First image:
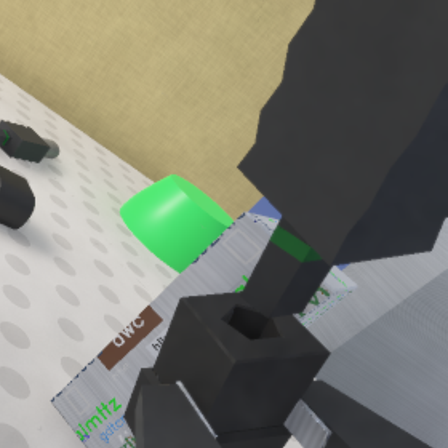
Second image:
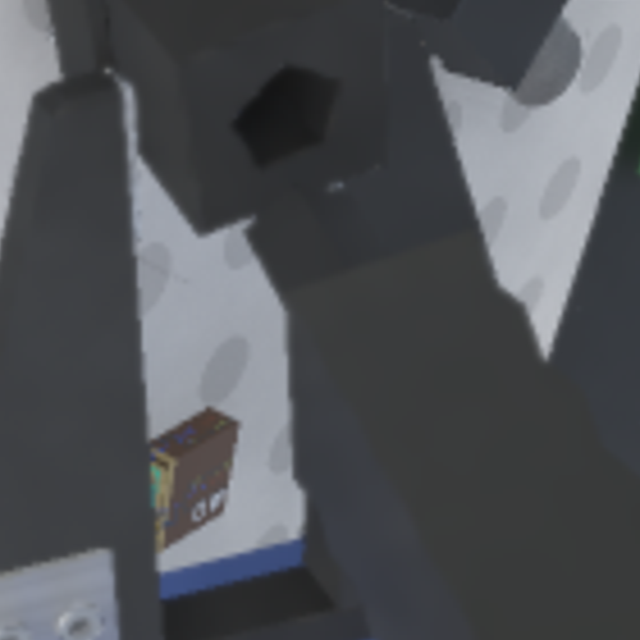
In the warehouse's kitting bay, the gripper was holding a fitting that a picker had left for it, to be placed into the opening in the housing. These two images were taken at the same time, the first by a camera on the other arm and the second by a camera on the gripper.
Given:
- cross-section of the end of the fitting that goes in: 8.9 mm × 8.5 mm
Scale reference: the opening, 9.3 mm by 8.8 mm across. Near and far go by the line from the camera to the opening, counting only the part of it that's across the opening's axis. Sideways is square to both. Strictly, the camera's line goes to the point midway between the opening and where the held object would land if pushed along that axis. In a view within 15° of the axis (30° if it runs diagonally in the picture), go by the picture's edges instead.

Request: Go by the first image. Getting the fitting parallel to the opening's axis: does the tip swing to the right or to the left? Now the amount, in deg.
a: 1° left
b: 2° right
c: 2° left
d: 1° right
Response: b

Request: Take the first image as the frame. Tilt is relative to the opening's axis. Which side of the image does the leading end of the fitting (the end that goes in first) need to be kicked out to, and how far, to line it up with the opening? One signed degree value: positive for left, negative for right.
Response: -2°

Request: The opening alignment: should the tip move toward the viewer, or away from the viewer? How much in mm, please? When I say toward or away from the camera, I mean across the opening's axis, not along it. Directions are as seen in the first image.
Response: away, 5 mm

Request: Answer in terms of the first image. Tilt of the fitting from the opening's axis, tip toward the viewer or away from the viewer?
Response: away

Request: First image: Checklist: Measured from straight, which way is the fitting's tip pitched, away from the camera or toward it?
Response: The tip is pitched 7° away from the camera.

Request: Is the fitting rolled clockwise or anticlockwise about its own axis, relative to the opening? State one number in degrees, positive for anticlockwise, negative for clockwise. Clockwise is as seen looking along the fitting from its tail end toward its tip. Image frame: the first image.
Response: 0
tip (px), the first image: [270, 299]
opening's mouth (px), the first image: [252, 322]
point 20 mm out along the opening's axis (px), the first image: [307, 215]
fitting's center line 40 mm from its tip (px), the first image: [440, 11]
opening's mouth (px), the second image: [288, 117]
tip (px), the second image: [295, 224]
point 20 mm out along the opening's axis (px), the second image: [399, 241]
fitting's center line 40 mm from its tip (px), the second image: [509, 594]
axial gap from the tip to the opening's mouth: 8 mm
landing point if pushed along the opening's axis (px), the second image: [255, 174]
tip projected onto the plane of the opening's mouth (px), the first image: [249, 340]

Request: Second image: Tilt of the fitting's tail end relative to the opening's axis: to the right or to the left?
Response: left
